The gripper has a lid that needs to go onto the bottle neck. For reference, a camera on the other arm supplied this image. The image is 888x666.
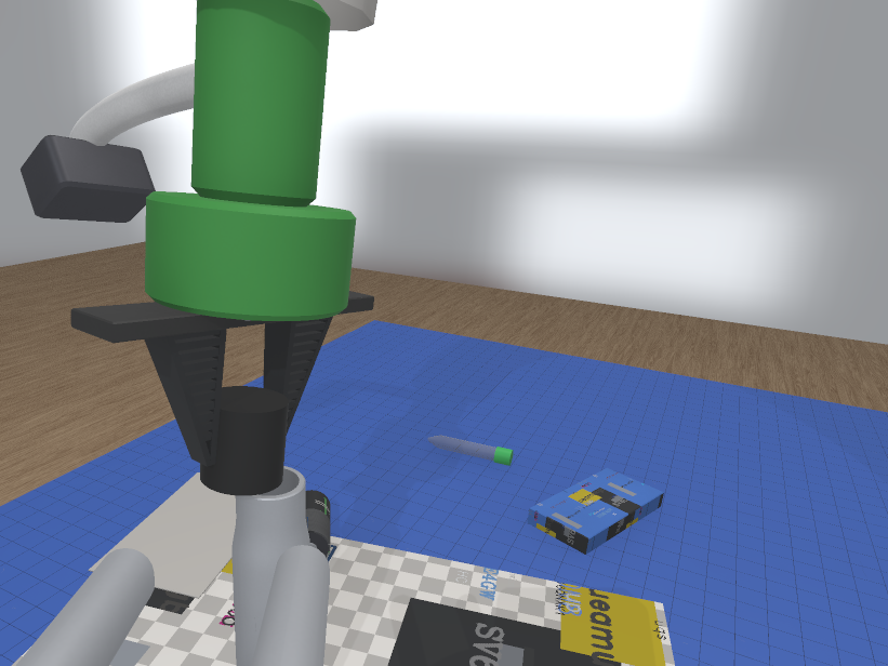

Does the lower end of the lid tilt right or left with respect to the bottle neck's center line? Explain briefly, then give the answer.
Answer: Lower end at (241, 477)
30 mm back along its center line: (246, 403)
If it were straight, that would be at (239, 405)
The difference has a component of 6.6 px right
At about 2.77 px/mm, that's 6.6 / 2.77 = 2.4 mm
Its rear end leans asin(2.4 / 30) = 5° that way, so its lower end points left
=> Left
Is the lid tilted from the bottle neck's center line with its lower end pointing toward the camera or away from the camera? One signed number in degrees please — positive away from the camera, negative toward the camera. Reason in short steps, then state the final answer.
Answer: If it were straight, the lid would be seen about 61° from end-on
It's seen about 65° from end-on
Its rear end leans 65 - 61 = 4° away from the camera, so its lower end points toward the camera
=> -4
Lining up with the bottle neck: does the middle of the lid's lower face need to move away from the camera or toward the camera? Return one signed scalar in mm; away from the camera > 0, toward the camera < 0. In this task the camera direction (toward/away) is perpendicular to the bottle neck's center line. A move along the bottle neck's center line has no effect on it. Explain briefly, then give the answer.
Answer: Lower end at (241, 477), bottle neck at (270, 480)
Gap along the axis ≈ 3.5 mm
Pushed straight on, it lands at (241, 485)
Its miss has a component of 3.5 px toward the camera
Scale that way ≈ 1.3 px/mm
Offset = 3.5 / 1.3 = 2.7 mm
=> +2.7
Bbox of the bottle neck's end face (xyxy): [236, 465, 304, 498]
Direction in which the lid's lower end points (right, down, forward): [-0.10, 0.96, 0.28]
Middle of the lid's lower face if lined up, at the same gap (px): (270, 473)
